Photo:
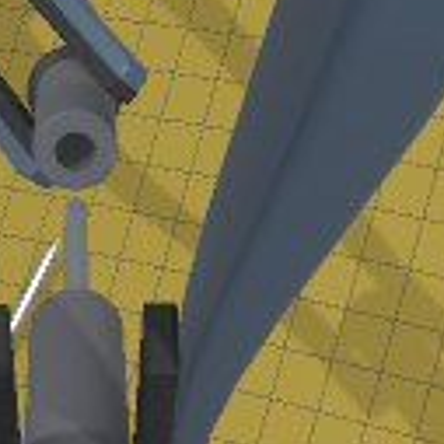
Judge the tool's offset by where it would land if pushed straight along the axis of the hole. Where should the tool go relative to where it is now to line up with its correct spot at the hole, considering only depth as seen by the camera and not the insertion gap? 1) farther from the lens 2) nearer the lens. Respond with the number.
2

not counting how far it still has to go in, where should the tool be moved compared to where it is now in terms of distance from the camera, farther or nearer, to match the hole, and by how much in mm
nearer, 0.8 mm
